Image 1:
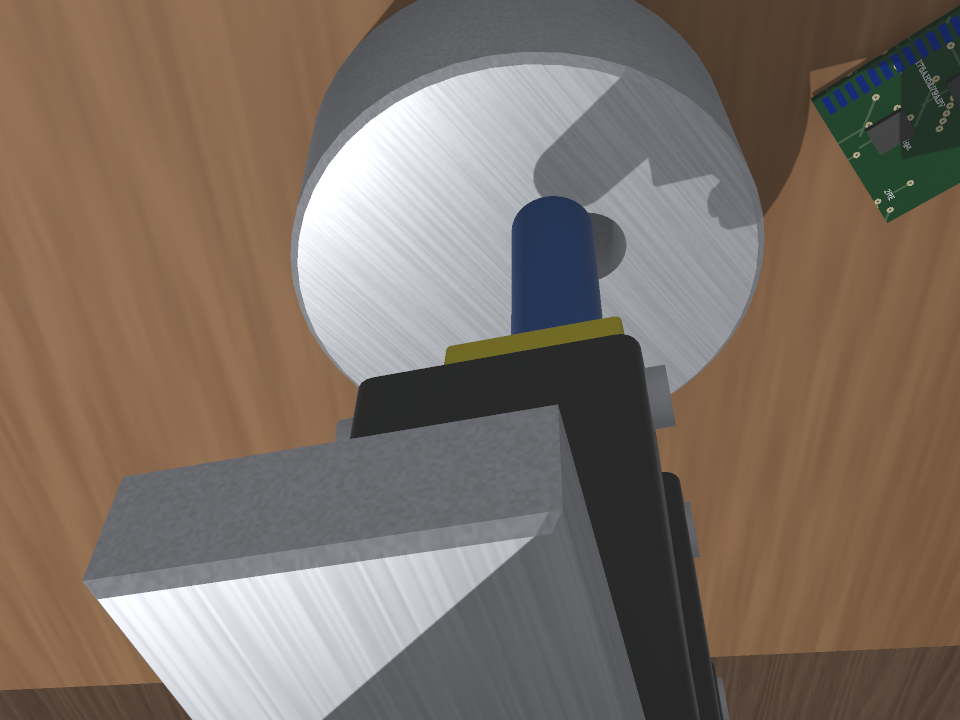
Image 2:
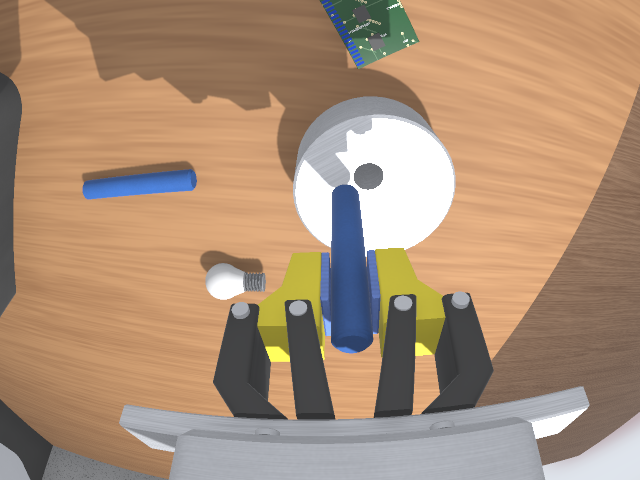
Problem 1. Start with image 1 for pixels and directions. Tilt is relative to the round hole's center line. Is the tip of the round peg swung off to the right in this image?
Yes.
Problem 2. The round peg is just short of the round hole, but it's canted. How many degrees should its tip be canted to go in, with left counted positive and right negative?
+2.3°
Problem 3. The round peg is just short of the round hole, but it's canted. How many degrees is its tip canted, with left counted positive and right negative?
-2.3°
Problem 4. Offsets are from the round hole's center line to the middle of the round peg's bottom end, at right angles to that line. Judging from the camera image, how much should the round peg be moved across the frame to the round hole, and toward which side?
4 mm toward the right
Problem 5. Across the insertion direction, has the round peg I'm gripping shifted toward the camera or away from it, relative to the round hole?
It has shifted toward the camera.
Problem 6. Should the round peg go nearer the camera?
No
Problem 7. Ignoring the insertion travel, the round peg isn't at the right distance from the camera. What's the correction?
Move it farther from the camera.
